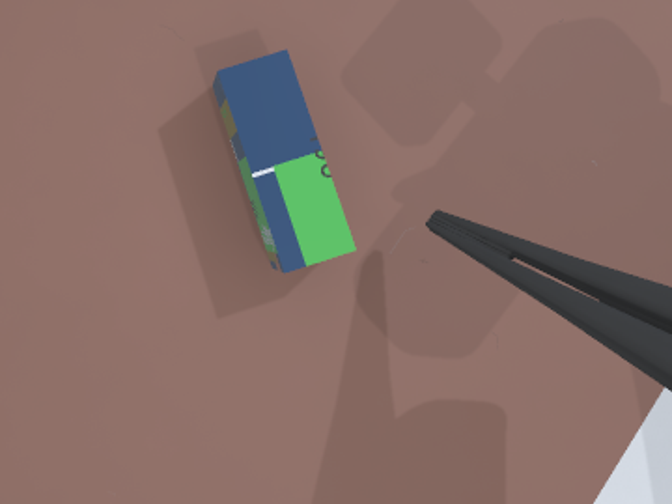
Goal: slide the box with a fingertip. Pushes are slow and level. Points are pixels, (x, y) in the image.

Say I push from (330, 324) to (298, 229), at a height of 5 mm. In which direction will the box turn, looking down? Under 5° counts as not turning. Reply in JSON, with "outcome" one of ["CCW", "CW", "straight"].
{"outcome": "straight"}
